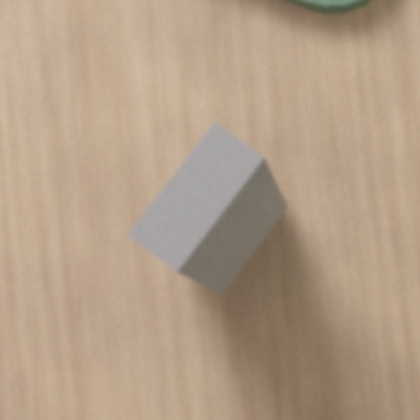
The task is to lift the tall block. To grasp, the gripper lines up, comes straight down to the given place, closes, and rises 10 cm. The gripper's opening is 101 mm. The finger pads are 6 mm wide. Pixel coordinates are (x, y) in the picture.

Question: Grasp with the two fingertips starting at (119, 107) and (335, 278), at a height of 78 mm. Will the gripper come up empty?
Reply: No
